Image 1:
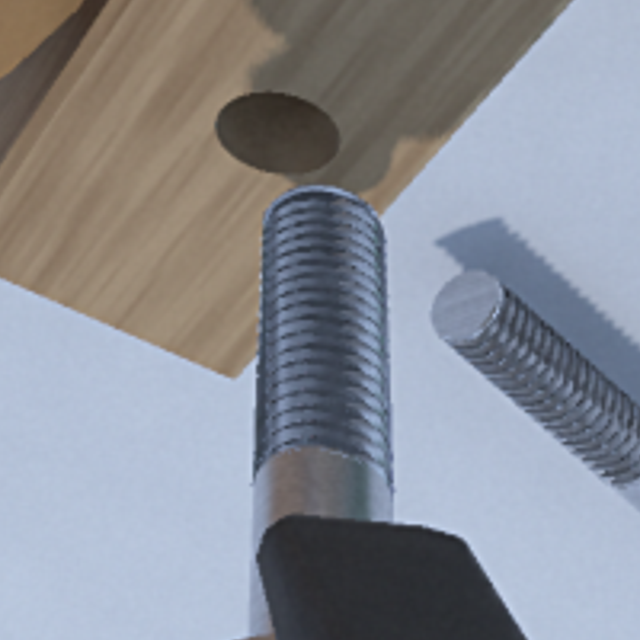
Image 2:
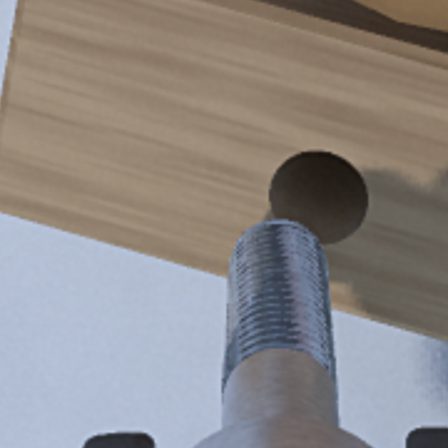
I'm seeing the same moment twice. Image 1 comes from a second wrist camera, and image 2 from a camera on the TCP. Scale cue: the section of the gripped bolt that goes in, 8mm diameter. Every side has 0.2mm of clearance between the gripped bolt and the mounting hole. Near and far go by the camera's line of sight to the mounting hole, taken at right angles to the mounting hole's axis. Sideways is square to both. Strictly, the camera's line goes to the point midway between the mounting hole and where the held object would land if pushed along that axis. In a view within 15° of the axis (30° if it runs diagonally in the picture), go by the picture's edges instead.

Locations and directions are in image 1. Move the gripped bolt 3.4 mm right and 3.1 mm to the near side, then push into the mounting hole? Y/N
No. That move goes the wrong way. Tilt the gripped bolt's tail end 10° to the far side, pivoting on its tip. Shift the gripped bolt 3.4 mm left and 3.1 mm to the near side. Then push it straight in.
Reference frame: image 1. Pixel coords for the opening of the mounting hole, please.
[277, 133]
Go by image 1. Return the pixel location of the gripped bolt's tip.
[323, 227]
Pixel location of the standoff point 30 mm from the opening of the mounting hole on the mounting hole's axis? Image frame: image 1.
[243, 519]
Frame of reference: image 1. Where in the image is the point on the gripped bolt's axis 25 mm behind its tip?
[322, 513]
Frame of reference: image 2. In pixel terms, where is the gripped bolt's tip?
[278, 262]
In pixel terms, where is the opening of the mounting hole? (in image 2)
[318, 198]
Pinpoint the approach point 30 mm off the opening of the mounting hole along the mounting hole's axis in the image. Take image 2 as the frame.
[247, 355]
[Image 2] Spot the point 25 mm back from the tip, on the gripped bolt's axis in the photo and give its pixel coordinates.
[280, 408]
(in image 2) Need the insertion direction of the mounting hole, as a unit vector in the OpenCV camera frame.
[0.17, -0.36, 0.92]
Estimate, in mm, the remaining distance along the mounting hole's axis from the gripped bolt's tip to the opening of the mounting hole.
4.9 mm
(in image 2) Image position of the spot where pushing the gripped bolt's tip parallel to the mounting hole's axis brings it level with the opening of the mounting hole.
[288, 240]
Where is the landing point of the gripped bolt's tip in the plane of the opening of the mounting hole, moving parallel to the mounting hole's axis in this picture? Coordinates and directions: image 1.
[326, 171]
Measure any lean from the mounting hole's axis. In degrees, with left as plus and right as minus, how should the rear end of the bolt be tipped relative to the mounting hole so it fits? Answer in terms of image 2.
+10°
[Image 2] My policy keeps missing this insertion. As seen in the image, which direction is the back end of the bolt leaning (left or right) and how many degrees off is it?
Right, 10 degrees
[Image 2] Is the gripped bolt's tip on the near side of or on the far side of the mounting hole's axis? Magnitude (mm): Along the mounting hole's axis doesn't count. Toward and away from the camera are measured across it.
Far side, 4.6 mm
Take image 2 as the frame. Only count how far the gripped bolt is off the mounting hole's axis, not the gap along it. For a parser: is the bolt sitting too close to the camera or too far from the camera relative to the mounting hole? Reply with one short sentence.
It is too far from the camera.
